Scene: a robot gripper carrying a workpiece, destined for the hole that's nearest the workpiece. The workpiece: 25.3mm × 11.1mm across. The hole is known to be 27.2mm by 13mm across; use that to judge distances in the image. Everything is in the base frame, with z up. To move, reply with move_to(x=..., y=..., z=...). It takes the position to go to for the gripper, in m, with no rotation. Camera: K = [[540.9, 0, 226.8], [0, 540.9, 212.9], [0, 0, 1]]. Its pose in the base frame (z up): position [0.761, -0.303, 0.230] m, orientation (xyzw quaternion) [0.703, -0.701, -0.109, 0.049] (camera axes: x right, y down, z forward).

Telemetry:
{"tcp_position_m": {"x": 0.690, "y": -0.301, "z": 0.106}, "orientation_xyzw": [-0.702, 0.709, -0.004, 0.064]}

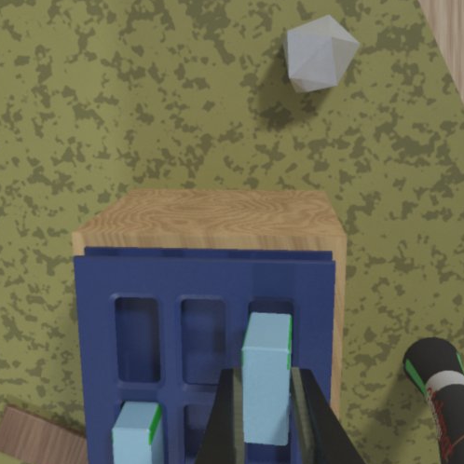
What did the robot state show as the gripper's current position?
{"x": 0.690, "y": -0.301, "z": 0.106}
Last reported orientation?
[-0.702, 0.709, -0.004, 0.064]
